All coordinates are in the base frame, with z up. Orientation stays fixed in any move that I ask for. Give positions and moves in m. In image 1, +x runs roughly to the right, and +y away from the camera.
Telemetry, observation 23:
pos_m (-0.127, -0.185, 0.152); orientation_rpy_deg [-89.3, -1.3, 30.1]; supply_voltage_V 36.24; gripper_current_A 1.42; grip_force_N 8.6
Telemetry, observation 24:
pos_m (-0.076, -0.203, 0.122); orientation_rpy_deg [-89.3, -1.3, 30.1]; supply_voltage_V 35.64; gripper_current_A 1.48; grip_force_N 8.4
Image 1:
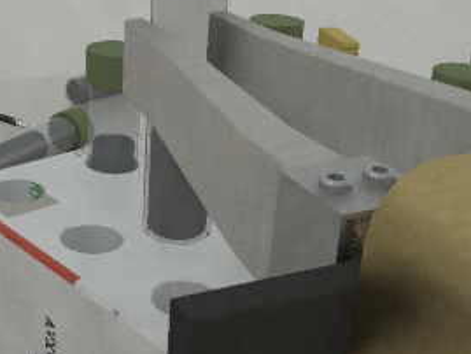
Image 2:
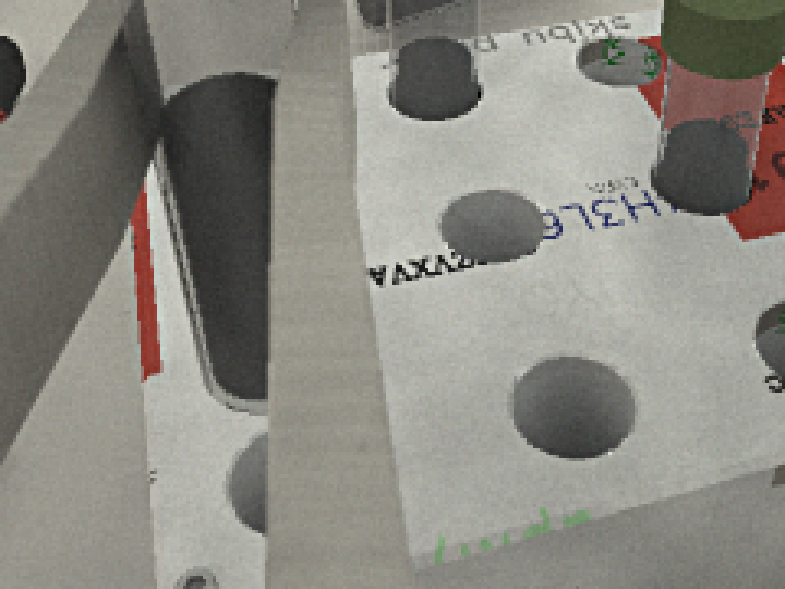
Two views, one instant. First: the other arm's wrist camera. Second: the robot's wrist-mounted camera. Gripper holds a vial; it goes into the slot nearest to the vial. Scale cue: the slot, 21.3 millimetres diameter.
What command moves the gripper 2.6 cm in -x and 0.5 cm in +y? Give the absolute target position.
(-0.102, -0.198, 0.122)
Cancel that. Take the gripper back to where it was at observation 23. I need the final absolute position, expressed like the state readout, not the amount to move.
(-0.127, -0.185, 0.152)
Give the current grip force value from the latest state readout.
8.4 N
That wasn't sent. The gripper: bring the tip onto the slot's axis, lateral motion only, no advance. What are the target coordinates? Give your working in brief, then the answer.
Now at (-0.076, -0.203, 0.122)
Move by (0.005, -0.002, 0.000)
x: -0.076 + 0.005 = -0.071
y: -0.203 - 0.002 = -0.205
z: 0.122 + 0.000 = 0.122
Answer: (-0.071, -0.205, 0.122)
